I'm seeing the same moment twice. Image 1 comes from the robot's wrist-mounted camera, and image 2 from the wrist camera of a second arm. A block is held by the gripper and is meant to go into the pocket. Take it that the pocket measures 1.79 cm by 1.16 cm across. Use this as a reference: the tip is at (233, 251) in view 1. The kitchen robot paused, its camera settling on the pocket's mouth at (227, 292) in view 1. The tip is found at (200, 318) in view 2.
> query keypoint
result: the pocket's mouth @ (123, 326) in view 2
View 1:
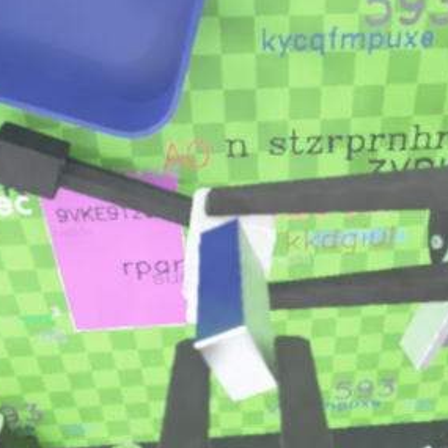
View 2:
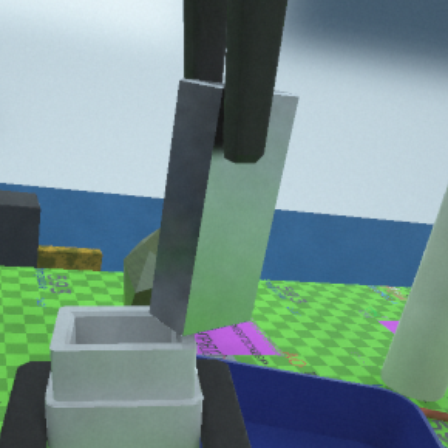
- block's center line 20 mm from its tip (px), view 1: (235, 305)
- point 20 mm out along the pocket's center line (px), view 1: (227, 352)
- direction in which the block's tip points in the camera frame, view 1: [-0.09, -0.62, 0.78]
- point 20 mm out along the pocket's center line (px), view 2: (122, 213)
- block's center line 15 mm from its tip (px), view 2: (214, 236)
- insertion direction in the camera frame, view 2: [-0.02, 0.90, 0.44]
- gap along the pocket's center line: 1.1 mm
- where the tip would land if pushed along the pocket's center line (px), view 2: (200, 323)
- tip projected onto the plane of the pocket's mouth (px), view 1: (232, 249)

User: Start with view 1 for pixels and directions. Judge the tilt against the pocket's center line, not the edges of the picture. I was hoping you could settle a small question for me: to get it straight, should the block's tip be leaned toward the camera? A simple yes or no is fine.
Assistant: Yes

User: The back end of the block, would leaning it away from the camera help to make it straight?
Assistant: Yes

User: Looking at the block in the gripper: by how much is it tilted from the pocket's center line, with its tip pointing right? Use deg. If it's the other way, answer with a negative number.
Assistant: -1

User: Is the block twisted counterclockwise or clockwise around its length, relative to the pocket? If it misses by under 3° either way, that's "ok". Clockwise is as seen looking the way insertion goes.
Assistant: counterclockwise

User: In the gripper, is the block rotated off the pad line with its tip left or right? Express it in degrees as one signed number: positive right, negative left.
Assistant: -1

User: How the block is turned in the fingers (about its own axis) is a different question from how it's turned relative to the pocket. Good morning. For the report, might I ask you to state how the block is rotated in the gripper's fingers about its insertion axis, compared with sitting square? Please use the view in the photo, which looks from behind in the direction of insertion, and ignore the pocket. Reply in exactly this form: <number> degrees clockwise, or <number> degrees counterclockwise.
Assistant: 23 degrees counterclockwise

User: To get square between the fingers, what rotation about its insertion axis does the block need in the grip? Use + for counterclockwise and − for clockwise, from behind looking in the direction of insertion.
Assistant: -23°

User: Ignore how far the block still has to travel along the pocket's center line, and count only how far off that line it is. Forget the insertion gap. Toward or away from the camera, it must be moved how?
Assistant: Away from the camera

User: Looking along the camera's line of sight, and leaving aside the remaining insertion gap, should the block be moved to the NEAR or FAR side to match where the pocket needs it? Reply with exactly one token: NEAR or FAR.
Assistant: FAR

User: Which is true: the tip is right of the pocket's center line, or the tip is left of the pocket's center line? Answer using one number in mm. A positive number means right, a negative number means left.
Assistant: 1.3

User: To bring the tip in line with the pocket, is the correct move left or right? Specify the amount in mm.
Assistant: 1.3 mm left

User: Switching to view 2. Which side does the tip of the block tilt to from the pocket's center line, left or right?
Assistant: left

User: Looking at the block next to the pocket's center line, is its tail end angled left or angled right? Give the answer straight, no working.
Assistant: right
